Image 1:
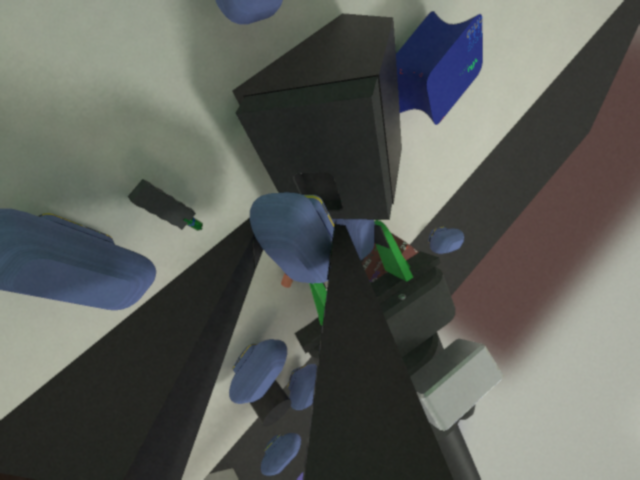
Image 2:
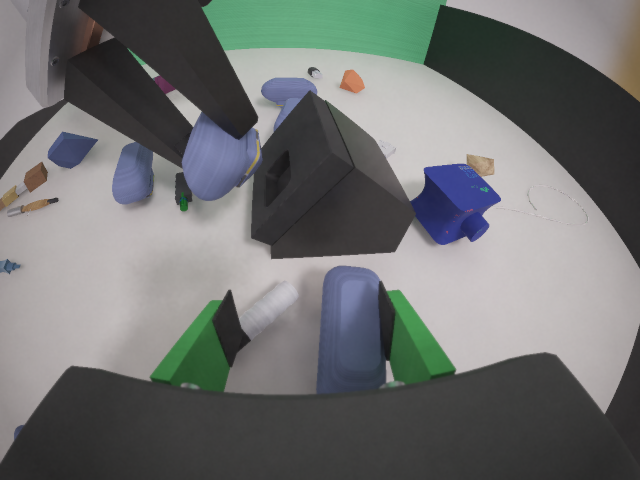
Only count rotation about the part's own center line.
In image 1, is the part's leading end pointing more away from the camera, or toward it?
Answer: Away
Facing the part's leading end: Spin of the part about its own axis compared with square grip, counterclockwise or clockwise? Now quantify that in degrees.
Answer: Clockwise, 21°
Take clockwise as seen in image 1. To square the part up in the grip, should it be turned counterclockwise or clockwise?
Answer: Clockwise
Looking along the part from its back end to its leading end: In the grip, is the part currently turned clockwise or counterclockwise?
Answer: Counterclockwise
